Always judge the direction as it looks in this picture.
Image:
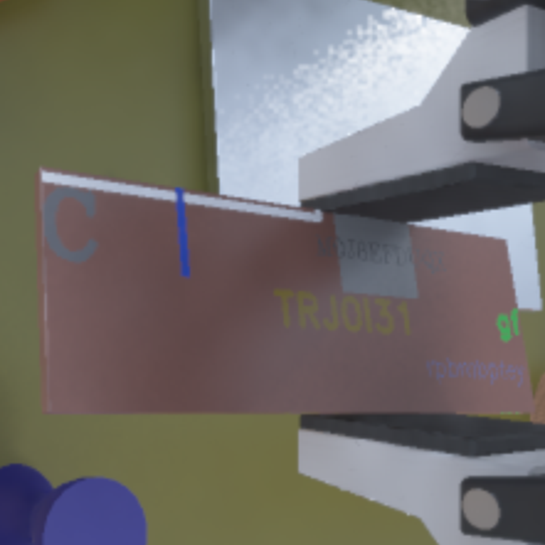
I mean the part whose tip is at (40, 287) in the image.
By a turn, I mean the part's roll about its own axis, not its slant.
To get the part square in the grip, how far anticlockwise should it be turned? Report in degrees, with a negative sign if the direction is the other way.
-11
